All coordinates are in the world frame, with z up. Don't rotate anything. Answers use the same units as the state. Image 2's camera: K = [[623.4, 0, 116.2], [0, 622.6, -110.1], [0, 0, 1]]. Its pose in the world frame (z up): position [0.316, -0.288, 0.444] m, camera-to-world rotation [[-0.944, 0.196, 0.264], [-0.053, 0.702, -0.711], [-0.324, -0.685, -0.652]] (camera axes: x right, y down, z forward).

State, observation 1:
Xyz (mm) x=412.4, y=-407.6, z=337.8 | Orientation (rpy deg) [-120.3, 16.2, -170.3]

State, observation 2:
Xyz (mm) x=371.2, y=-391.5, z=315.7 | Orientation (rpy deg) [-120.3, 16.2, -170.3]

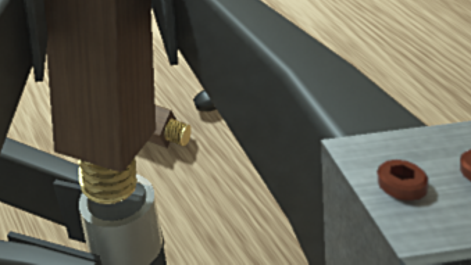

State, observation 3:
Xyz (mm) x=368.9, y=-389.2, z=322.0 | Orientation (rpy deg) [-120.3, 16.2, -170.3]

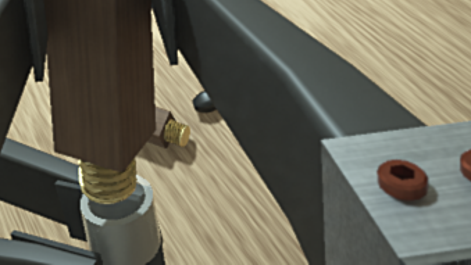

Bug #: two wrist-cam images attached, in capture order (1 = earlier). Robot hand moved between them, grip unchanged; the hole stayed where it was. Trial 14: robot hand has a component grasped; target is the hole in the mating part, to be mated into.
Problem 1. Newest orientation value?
[-120.3, 16.2, -170.3]
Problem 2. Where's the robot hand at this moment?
x=368.9, y=-389.2, z=322.0
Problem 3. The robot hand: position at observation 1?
x=412.4, y=-407.6, z=337.8
